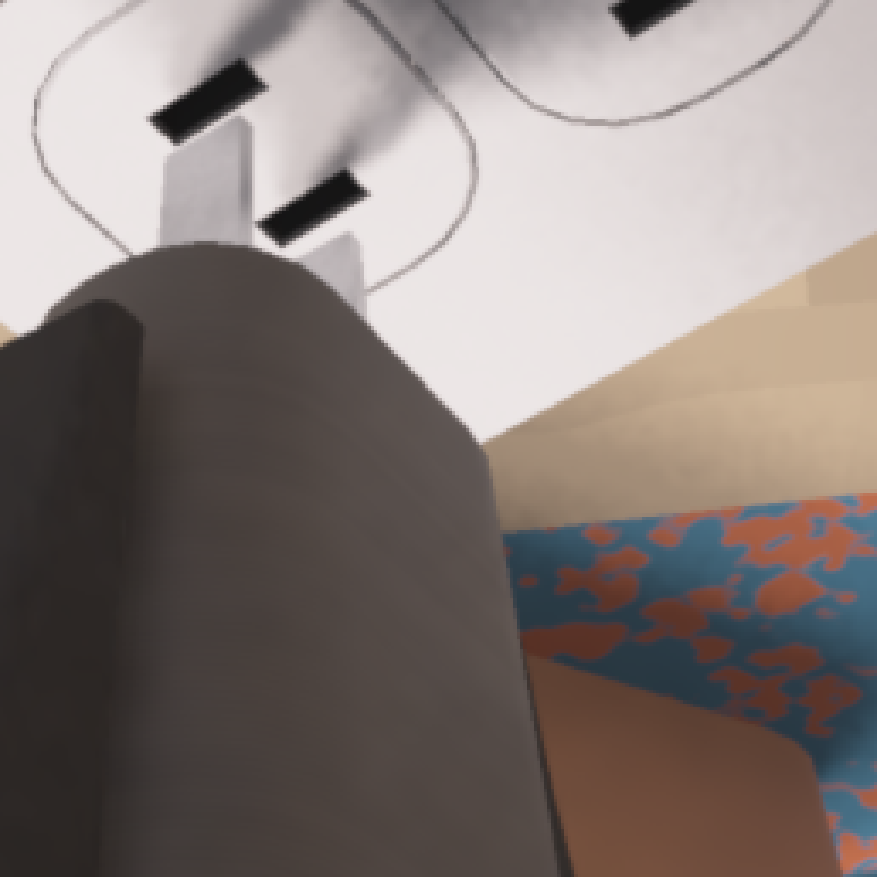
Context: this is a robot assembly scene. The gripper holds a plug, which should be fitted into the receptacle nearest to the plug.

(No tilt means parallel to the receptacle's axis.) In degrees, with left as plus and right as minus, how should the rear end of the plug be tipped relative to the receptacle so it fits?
-4°

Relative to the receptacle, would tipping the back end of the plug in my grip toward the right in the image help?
Yes

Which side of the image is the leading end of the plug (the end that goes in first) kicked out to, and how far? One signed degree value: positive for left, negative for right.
-4°
